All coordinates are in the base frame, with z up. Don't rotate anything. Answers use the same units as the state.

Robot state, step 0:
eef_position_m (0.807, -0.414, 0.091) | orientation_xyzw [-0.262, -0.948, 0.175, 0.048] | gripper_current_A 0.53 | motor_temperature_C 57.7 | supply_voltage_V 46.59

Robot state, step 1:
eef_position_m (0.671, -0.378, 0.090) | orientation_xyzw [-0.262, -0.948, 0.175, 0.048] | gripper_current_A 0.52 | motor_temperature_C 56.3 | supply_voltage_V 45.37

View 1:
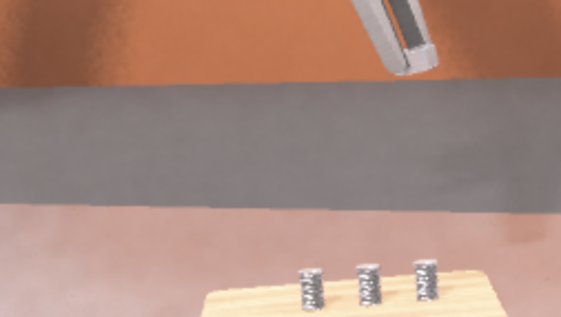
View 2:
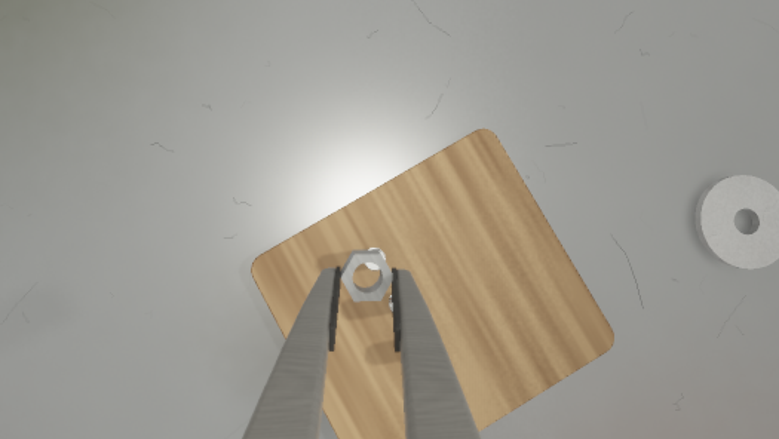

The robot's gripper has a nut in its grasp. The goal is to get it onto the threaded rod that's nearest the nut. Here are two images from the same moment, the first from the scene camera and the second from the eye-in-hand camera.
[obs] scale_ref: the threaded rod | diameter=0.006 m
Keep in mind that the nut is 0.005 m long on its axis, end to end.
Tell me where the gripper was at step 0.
(0.807, -0.414, 0.091)
